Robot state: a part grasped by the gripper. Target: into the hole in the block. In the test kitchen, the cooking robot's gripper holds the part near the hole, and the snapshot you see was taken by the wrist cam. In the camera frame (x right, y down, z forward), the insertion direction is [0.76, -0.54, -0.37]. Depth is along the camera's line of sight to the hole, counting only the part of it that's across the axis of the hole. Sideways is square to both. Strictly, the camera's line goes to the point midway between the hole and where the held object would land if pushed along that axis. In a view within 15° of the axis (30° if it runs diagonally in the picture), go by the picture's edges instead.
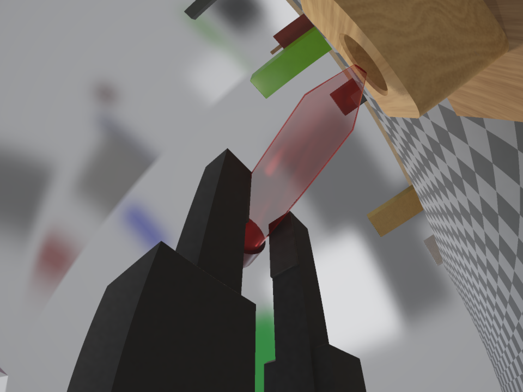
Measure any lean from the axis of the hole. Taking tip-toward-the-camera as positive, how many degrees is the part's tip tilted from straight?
4 degrees

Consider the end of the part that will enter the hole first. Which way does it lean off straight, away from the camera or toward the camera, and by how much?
Toward the camera, 4°

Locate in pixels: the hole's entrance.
[363, 64]

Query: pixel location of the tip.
[360, 68]

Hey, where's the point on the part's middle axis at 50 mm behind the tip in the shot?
[283, 174]

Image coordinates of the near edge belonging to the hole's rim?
[370, 59]

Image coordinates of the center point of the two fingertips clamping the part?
[260, 199]

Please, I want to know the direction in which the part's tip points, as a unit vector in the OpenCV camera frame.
[0.52, -0.72, -0.46]

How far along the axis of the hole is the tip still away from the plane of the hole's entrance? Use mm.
1.9 mm

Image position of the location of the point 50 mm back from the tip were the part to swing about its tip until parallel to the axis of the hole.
[252, 149]

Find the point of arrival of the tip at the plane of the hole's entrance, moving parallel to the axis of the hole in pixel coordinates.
[364, 66]

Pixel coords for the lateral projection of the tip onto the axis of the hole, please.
[359, 67]

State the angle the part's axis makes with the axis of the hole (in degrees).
18°
